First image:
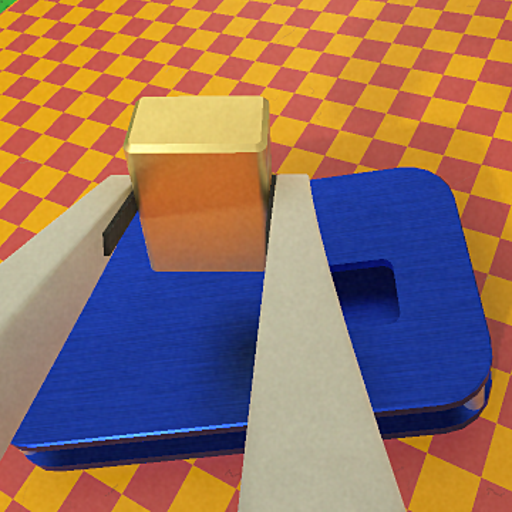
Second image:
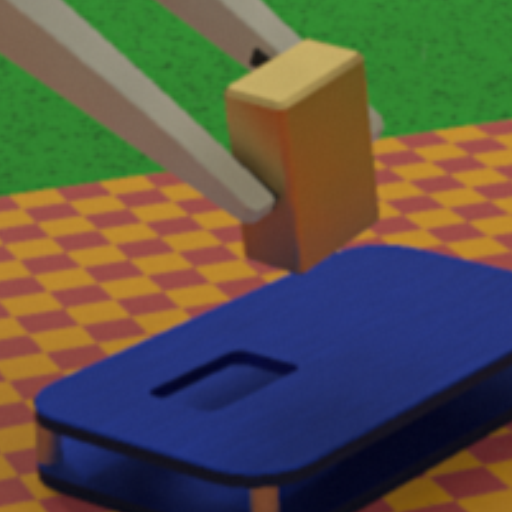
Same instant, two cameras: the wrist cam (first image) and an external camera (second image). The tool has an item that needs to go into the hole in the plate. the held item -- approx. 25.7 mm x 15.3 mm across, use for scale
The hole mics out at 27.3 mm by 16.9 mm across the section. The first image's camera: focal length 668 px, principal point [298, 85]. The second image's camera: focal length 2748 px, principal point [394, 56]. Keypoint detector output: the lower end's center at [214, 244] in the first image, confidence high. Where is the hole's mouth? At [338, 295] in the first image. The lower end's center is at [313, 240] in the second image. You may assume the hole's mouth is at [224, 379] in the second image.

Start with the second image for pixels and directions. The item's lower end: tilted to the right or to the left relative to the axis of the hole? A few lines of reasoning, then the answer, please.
Lower end at [313, 240]
30 mm back along its center line: [297, 102]
If it were straight, that would be at [309, 92]
The difference has a component of 12.5 px to the left
At about 5.28 px/mm, that's 12.5 / 5.28 = 2.4 mm
Its upper end leans asin(2.4 / 30) = 5° that way, so its lower end points to the right
Answer: Right
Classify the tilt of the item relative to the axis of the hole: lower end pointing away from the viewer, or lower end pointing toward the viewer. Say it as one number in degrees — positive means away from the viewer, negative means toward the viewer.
9
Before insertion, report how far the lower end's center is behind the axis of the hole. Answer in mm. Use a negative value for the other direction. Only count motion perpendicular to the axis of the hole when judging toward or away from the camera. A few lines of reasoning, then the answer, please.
The second image: lower end at [313, 240], hole at [224, 379]
The first image: lower end at [214, 244], hole at [338, 295]
Let g be the gap along the axis, d the offset away from the second image's camera, and s the offset to the right in the second image
s ≈ 17.7 mm
In the second image it looks 25.9 mm out along the axis: 0.92 g + 0.38 d - 0.01 s = 25.9
In the first image it looks -23.2 mm across the axis (right is positive): -0.86 d - 0.51 s = -23.2
Solving: g = 21.5 mm, d = 16.5 mm
Answer: 16.5
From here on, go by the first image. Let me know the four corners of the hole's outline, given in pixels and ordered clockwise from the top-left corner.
[280, 271], [391, 257], [401, 322], [280, 336]
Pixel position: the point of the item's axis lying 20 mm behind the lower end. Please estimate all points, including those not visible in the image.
[206, 182]
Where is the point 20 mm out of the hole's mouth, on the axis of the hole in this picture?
[324, 246]
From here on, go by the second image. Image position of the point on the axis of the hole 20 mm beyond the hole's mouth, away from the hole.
[221, 280]
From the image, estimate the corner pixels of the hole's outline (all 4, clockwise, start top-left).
[142, 393], [236, 348], [304, 366], [211, 413]
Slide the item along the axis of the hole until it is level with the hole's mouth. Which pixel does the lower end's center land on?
[315, 344]
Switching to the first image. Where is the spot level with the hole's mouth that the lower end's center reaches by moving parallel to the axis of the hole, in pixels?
[237, 296]
